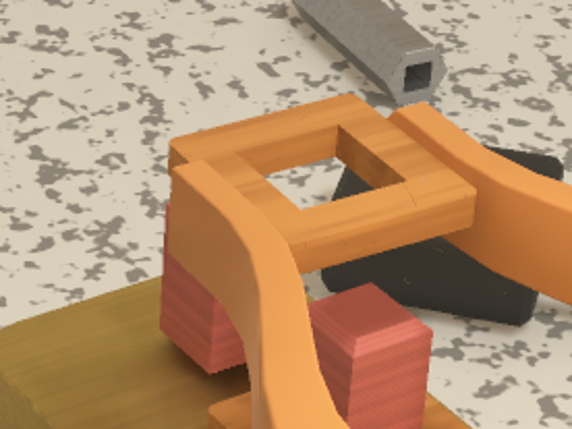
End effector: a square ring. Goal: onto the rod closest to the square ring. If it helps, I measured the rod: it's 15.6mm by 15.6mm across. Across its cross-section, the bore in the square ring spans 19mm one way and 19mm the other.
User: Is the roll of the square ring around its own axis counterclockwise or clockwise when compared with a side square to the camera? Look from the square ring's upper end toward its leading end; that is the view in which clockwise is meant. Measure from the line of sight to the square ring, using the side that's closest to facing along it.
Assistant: Counterclockwise
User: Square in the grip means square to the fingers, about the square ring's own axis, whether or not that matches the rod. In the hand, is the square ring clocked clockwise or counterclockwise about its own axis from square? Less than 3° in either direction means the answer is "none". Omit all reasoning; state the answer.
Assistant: none
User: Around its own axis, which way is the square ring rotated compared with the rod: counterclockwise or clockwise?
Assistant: Clockwise
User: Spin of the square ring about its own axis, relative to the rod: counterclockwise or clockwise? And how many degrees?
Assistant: Clockwise, 3°
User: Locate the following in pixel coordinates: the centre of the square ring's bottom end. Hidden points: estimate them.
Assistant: [317, 198]
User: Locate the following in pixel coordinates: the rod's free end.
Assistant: [364, 309]
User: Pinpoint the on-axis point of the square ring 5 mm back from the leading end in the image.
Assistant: [319, 171]
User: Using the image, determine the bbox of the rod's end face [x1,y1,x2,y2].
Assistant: [312, 282, 416, 338]
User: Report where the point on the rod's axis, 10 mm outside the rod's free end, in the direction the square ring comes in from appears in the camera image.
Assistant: [369, 257]
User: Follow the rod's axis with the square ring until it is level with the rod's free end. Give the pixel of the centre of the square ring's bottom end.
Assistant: [307, 311]
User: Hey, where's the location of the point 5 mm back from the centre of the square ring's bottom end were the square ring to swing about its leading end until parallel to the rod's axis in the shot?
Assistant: [319, 171]
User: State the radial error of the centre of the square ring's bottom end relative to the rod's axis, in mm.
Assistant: 9.0 mm
